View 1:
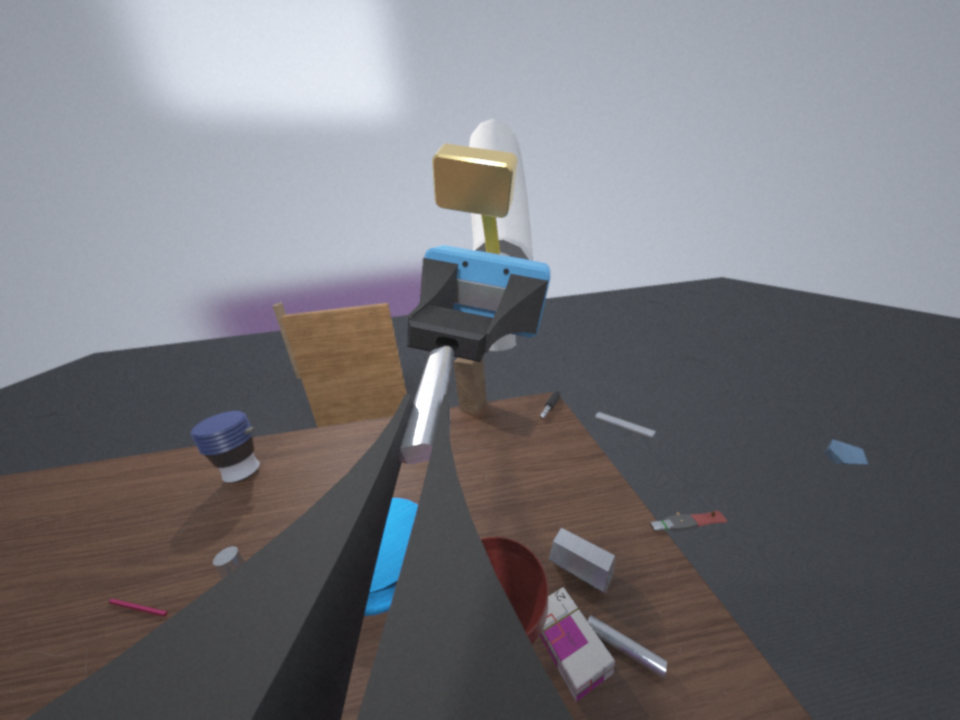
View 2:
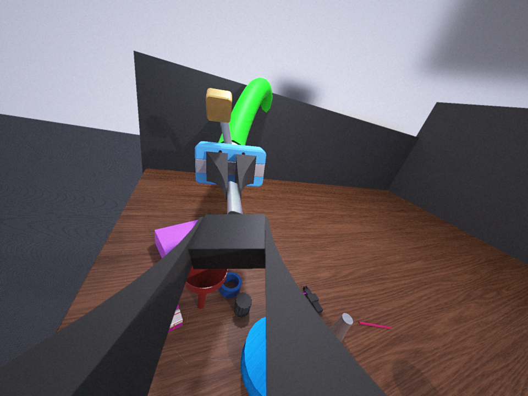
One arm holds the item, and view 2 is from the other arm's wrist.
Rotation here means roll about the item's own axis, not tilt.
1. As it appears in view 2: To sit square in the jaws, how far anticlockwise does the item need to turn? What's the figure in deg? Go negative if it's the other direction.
19
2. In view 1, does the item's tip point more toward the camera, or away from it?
Away
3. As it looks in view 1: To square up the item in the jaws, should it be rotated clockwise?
Yes
